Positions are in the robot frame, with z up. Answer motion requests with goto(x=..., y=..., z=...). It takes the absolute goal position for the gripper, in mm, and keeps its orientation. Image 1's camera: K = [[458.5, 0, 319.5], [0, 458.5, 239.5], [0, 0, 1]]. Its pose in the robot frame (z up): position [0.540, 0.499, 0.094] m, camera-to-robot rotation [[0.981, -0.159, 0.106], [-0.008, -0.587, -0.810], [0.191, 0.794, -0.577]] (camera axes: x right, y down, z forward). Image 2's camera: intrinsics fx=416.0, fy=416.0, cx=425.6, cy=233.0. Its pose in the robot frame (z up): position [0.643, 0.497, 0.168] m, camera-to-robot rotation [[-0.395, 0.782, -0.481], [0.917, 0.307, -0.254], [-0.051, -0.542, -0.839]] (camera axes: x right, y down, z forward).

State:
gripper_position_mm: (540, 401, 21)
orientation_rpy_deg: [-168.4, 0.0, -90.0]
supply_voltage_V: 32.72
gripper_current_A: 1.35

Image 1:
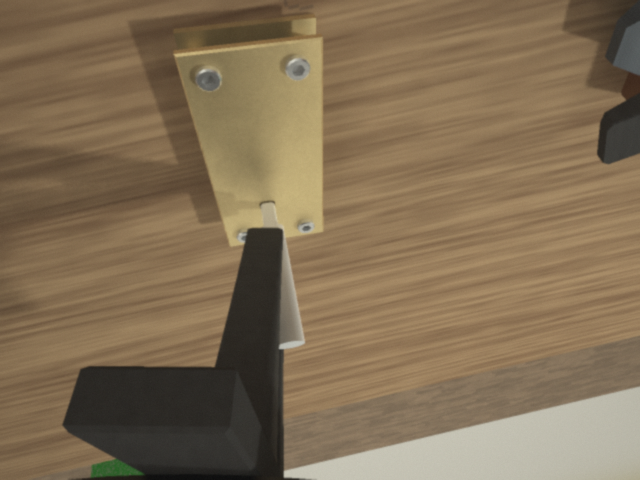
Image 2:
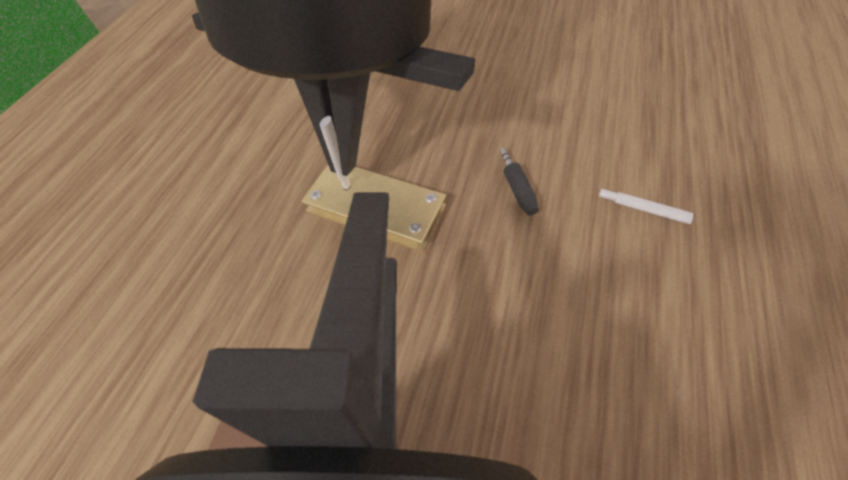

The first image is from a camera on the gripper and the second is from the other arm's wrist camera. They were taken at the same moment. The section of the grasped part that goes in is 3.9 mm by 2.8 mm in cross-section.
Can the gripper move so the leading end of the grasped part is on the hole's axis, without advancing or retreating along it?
goto(x=540, y=401, z=21)
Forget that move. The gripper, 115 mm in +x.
goto(x=655, y=401, z=21)
